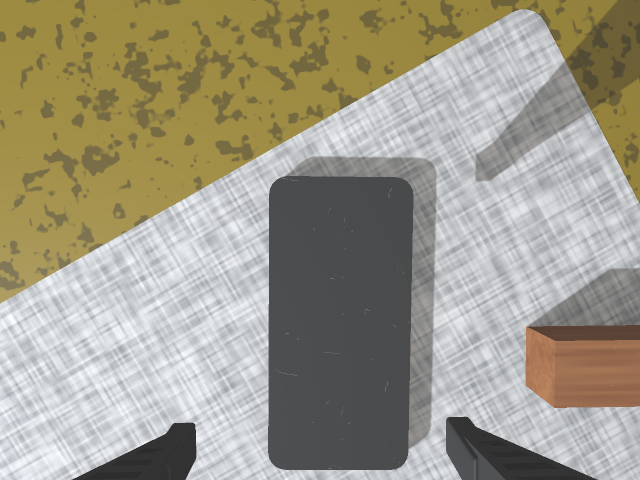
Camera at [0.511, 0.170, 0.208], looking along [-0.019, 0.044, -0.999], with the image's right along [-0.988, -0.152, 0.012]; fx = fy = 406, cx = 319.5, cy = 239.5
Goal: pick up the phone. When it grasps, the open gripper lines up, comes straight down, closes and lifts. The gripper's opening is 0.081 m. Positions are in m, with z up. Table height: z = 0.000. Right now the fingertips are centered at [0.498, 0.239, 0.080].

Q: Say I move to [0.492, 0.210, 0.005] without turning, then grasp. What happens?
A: It's held firmly, and lifts cleanly.

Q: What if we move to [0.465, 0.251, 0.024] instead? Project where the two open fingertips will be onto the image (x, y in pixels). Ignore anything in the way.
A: [299, 412] and [473, 408]

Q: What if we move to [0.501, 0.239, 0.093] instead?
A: [174, 463] and [450, 457]

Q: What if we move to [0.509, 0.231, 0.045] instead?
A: [197, 374] and [395, 370]

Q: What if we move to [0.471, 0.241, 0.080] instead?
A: [279, 459] and [527, 454]
